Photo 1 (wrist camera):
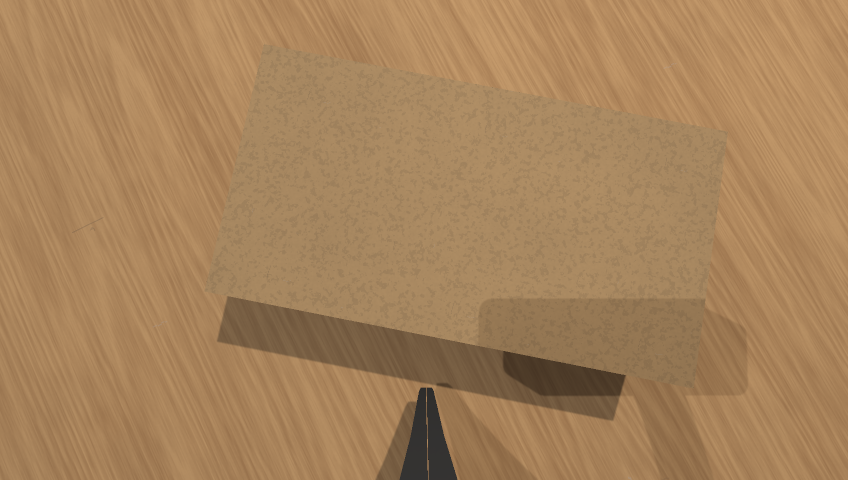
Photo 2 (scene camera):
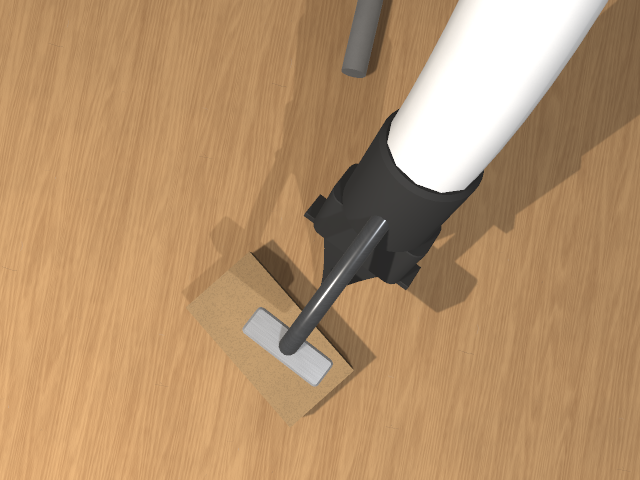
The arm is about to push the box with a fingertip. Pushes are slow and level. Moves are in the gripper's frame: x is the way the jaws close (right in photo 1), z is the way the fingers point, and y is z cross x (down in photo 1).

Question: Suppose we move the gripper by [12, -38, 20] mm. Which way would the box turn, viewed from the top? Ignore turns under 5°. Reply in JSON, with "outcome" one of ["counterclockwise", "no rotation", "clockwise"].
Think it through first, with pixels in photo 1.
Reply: The push goes from [426, 391] to [457, 258].
In photo 1, it goes mostly up.
The center of mass is at [464, 217].
The push's line passes through the center of mass.
Pushing up, through the center of mass, slides it with almost no turn.
Answer: {"outcome": "no rotation"}

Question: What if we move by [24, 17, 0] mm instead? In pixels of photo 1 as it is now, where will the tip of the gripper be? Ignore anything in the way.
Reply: [495, 427]

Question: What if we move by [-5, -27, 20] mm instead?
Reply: [410, 288]
